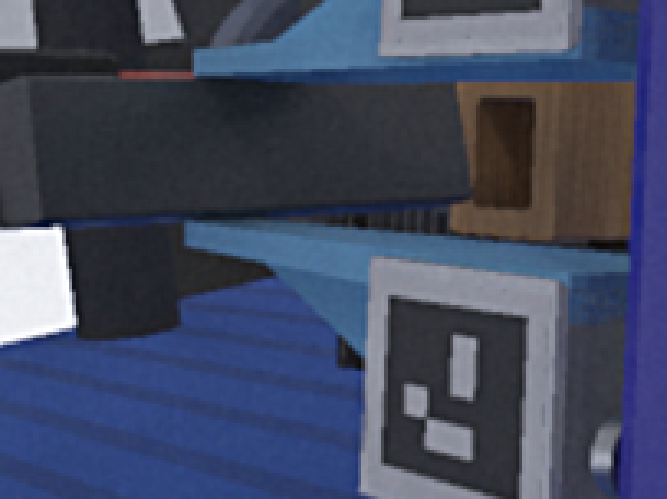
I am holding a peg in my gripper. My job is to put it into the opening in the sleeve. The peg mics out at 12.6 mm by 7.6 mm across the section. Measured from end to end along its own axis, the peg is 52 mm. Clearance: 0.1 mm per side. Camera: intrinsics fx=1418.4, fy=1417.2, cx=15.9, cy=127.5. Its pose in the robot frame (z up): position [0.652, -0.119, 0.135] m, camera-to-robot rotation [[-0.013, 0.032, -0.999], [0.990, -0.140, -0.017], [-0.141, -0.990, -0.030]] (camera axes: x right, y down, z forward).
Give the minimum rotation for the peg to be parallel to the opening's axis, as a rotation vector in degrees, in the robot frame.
[-3, -1, 4]

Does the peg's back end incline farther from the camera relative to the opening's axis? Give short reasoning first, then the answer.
If it were straight, the peg would be seen about 39° from end-on
It's seen about 43° from end-on
Its back end leans 43 - 39 = 4° farther from the camera, so its tip points closer to the camera
Final answer: yes

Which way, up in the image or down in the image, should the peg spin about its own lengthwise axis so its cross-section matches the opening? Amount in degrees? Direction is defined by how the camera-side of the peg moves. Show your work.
Across its tip, its midline runs from [428, 87] to [446, 205]
Matched to the opening, that would run from [437, 86] to [436, 206]
So it's rolled about 12° up in the image
Final answer: down, 12 degrees

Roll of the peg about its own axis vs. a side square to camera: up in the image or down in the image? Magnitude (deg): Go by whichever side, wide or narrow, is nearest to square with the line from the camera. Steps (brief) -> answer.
Across its tip, its midline runs from [428, 87] to [446, 205]
Square to the camera, that would run from [435, 86] to [438, 206]
So it's rolled about 9° up in the image
Final answer: up, 9 degrees

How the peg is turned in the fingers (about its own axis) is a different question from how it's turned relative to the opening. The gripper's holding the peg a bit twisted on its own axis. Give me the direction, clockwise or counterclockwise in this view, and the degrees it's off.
Counterclockwise, 12°

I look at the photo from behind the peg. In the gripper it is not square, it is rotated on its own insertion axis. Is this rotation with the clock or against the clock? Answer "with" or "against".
against

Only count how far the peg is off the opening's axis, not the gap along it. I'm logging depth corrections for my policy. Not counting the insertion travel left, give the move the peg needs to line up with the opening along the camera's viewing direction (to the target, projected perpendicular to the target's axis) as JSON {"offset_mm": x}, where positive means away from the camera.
{"offset_mm": 4.0}

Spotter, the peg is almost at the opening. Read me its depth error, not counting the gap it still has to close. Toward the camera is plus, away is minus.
+4.0 mm

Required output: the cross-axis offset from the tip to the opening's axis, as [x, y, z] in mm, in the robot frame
[-3.3, -2.4, 0.0]
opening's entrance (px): [503, 153]
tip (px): [437, 146]
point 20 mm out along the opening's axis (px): [385, 147]
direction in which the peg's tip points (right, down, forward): [0.86, -0.01, 0.51]
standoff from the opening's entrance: 16.6 mm
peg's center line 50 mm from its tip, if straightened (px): [50, 125]
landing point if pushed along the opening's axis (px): [534, 151]
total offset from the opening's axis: 4.0 mm
